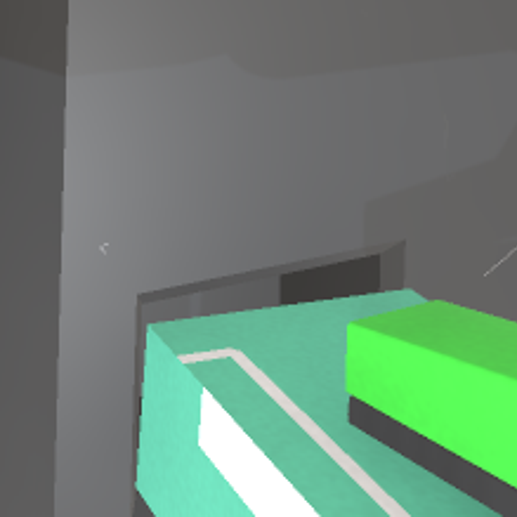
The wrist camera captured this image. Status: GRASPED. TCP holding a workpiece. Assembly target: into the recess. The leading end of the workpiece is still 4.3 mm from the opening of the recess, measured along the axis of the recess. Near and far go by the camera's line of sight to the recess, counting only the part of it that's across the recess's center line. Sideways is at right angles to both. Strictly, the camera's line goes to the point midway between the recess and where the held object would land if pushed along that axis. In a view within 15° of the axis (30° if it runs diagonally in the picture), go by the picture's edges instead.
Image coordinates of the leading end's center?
[278, 380]
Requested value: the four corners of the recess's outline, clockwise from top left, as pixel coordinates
[153, 310], [393, 258], [387, 422], [147, 504]
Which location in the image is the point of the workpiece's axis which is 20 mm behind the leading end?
[401, 499]
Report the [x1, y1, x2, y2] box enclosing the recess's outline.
[147, 258, 393, 504]
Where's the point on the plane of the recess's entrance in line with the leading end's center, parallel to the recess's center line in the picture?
[251, 365]
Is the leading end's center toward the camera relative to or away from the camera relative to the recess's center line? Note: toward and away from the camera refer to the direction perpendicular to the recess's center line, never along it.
toward
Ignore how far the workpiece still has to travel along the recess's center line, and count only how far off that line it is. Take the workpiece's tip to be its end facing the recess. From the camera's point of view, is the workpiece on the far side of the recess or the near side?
The near side
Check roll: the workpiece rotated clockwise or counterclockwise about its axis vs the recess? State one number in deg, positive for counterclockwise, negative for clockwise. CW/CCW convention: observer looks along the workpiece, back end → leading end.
0
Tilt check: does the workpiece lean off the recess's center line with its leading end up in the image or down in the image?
up
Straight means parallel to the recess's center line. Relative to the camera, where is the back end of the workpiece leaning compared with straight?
Toward the camera
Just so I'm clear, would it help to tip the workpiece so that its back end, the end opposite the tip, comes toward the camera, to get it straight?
No
